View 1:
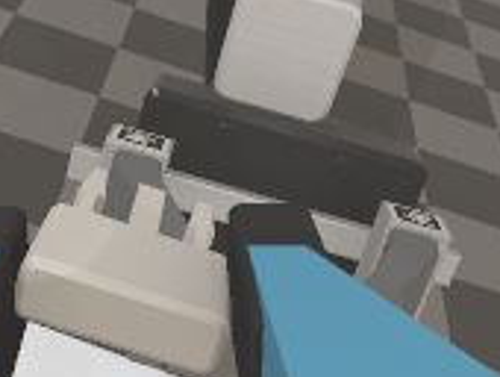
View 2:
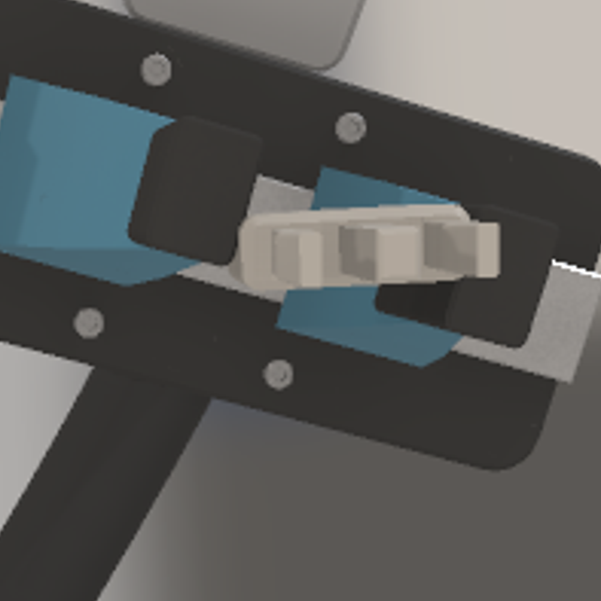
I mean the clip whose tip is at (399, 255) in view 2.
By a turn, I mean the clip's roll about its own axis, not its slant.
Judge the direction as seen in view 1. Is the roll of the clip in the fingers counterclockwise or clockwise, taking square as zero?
clockwise
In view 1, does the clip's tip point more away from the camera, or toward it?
away
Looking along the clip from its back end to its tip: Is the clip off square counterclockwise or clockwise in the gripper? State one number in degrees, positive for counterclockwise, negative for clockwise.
-18
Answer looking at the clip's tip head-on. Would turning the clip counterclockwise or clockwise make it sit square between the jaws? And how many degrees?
18° clockwise
